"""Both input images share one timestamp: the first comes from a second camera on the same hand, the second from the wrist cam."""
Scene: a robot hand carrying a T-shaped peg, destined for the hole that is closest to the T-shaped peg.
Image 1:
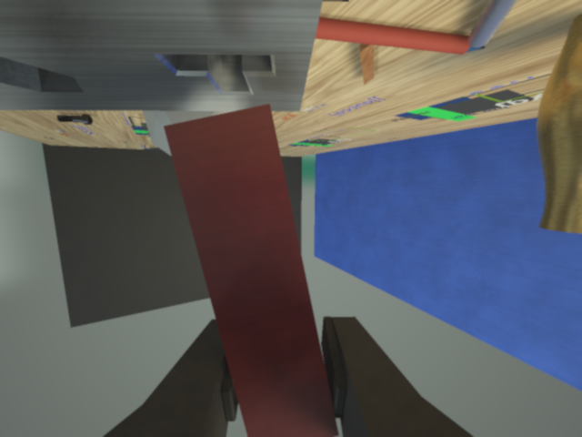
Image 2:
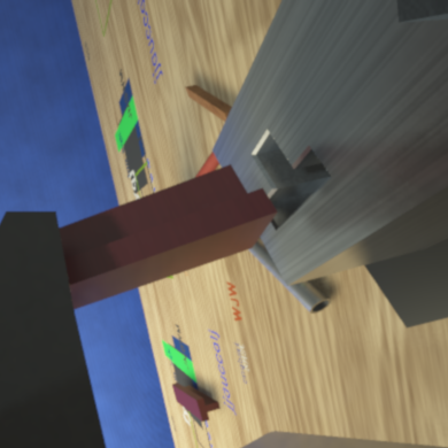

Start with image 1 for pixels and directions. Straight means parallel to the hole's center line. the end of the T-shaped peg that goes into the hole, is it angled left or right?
left
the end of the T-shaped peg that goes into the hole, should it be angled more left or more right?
right
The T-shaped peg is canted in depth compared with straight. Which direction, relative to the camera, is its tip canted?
Away from the camera
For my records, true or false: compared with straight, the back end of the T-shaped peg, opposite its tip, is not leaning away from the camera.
True
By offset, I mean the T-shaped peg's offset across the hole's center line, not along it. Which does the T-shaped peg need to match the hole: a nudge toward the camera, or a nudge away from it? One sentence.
It needs a nudge away from the camera.
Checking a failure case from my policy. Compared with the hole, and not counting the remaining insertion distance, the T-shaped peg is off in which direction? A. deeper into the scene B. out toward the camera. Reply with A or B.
B
